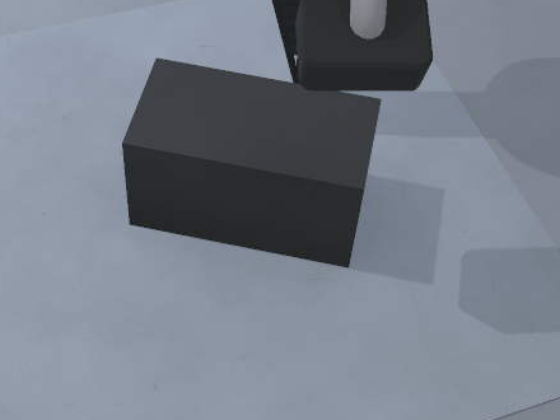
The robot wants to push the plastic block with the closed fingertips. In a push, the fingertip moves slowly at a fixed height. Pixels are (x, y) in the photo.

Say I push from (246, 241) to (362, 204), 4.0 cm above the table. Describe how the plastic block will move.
It slides, and turns counterclockwise by about 10° (seen from above).
